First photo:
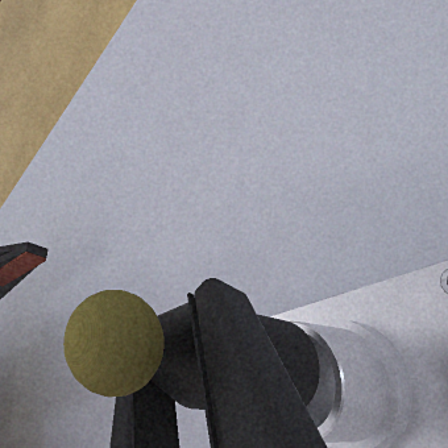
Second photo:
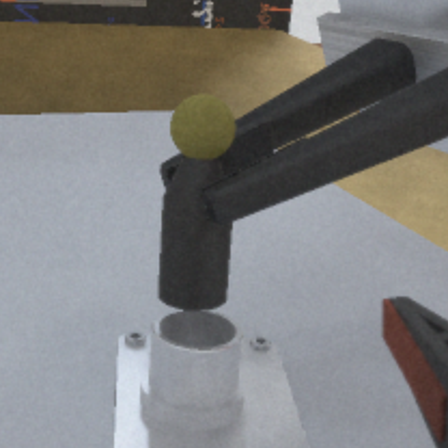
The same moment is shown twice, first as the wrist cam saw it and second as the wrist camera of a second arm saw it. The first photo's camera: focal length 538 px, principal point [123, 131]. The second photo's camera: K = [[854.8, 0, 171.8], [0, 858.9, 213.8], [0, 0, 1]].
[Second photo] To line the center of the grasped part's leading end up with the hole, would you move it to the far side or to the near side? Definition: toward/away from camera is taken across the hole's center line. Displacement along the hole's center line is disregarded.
near side
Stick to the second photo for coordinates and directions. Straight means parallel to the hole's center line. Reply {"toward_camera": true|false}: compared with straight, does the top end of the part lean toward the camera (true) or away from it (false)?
{"toward_camera": false}
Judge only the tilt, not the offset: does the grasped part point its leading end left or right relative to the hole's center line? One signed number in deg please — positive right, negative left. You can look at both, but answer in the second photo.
1
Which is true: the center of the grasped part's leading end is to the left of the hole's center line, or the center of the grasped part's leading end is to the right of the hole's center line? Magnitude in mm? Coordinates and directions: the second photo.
left, 2.1 mm
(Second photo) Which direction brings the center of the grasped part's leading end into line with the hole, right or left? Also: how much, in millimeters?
right, 2.1 mm
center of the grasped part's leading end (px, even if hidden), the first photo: [282, 365]
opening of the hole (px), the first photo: [294, 379]
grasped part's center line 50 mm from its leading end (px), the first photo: [83, 337]
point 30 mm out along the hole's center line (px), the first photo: [187, 371]
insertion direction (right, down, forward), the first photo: [0.81, 0.28, 0.51]
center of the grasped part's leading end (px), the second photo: [192, 298]
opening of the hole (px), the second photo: [197, 328]
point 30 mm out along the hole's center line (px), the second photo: [207, 217]
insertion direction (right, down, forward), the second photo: [-0.07, 0.94, 0.34]
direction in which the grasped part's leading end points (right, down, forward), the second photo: [-0.05, 0.96, 0.27]
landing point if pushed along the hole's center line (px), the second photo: [190, 322]
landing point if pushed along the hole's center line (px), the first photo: [303, 367]
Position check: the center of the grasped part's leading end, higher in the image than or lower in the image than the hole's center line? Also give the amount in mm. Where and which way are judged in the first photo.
higher, 2.4 mm
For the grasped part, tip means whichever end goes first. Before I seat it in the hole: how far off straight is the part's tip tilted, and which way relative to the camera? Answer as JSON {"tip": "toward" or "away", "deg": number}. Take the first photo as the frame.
{"tip": "away", "deg": 4}
